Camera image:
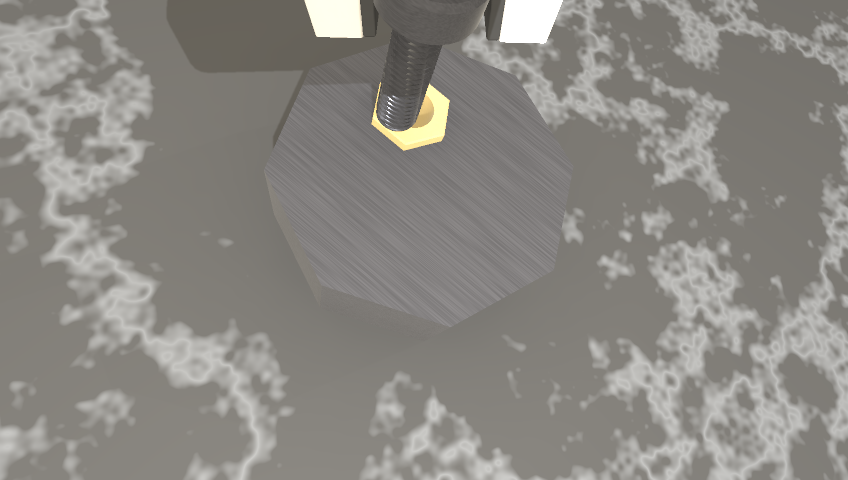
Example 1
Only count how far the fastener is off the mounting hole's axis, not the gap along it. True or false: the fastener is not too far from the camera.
True

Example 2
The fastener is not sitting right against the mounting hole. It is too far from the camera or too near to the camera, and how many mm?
Too near to the camera, by 4.6 mm.

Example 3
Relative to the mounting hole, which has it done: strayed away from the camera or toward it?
toward

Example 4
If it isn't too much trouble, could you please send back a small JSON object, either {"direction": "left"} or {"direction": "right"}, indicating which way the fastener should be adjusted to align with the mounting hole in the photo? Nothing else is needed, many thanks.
{"direction": "right"}
